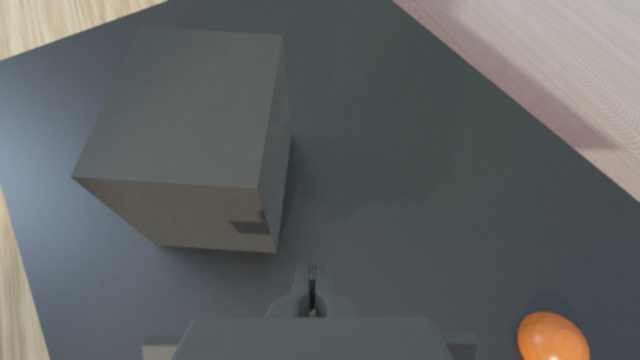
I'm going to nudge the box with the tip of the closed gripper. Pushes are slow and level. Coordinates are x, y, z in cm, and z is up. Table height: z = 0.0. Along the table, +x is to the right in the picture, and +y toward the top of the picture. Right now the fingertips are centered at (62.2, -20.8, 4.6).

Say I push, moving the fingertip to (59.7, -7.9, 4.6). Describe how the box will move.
It slides, and turns counterclockwise by about 20° (seen from above).
